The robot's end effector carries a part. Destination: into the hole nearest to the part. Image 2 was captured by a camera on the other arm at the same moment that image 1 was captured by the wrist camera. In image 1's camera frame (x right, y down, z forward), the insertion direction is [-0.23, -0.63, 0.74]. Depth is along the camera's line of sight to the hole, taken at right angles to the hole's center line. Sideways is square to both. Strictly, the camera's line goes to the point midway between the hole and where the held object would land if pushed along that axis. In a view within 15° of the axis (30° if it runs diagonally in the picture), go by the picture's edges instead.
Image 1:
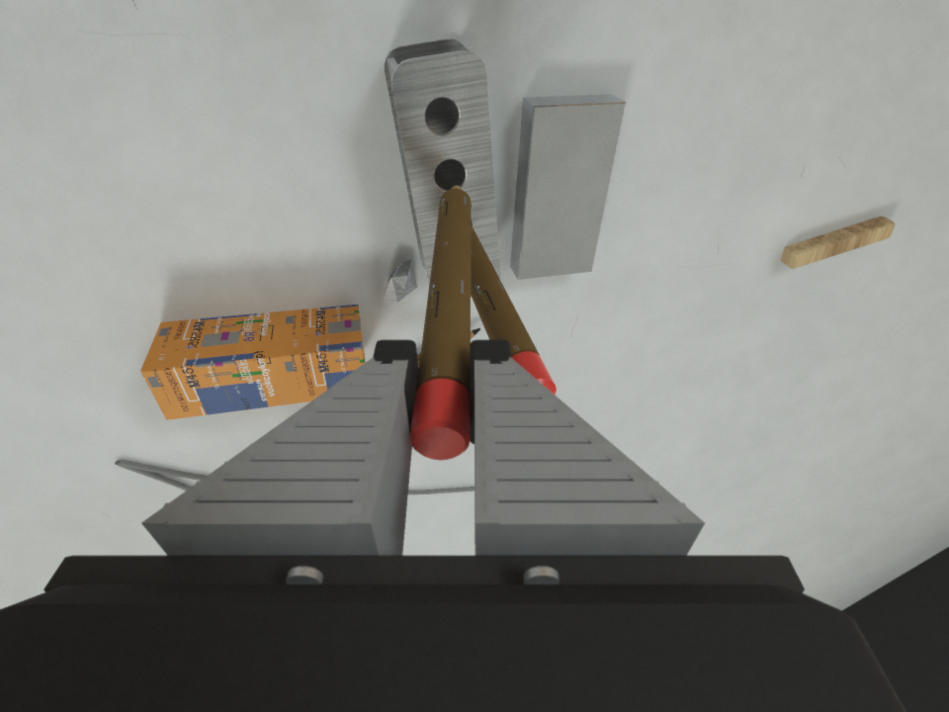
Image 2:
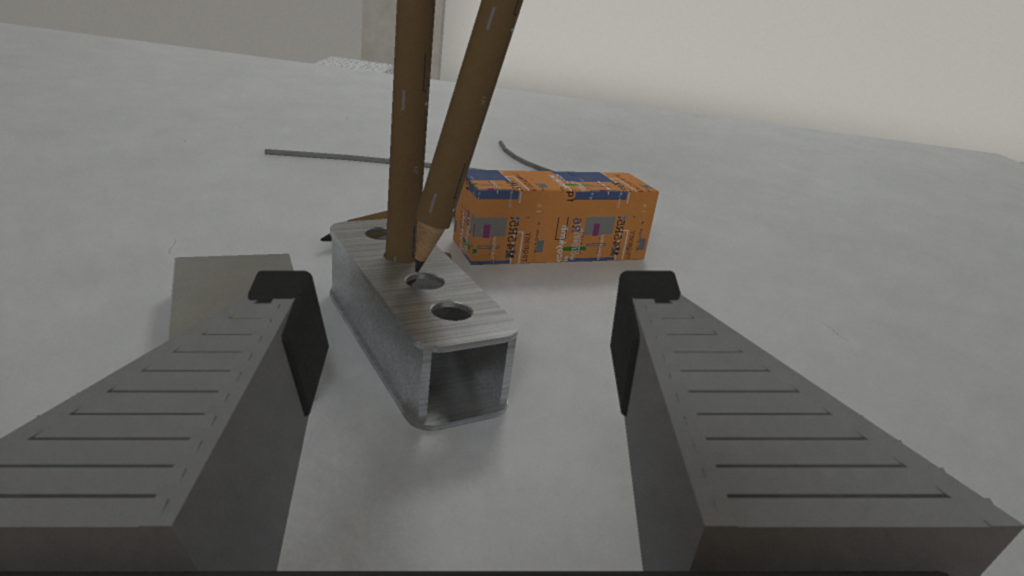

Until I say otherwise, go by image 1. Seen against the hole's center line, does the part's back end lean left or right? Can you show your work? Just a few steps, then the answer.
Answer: Leading end at [456, 185]
50 mm back along its center line: [453, 236]
If it were straight, that would be at [484, 235]
The difference has a component of 27.5 px left
At about 2.72 px/mm, that's 27.5 / 2.72 = 10.1 mm
Its back end leans asin(10.1 / 50) = 12° that way, so its leading end points right
Final answer: left

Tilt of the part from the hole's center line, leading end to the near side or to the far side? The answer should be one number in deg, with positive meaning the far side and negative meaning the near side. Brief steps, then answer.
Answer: Leading end at [456, 185]
50 mm back along its center line: [453, 236]
If it were straight, that would be at [484, 235]
The difference has a component of 12.9 px to the near side
At about 2.41 px/mm, that's 12.9 / 2.41 = 5.4 mm
Its back end leans asin(5.4 / 50) = 6° that way, so its leading end points to the far side
Final answer: 6

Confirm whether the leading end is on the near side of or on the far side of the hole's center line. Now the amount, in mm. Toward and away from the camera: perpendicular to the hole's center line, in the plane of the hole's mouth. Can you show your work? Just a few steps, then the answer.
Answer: Image 1: leading end at [456, 185], hole at [450, 176]
Image 2: leading end at [416, 271], hole at [424, 280]
Let g be the gap along the axis, d the offset away from image 1's camera, and s the offset to the right in image 1
s ≈ 0.5 mm
In image 1 it looks 4.8 mm out along the axis: 0.39 g + 0.92 d = 4.8
In image 2 it looks 3.2 mm out along the axis: 0.91 g + 0.3 d - 0.3 s = 3.2
Solving: g = 2.3 mm, d = 4.3 mm
Final answer: far side, 4.3 mm
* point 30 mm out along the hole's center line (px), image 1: [464, 203]
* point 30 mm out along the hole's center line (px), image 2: [430, 204]
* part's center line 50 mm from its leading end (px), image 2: [457, 144]
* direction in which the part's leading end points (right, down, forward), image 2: [-0.33, 0.89, 0.33]
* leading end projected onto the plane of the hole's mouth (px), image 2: [416, 277]
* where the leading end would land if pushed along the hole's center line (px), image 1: [455, 183]
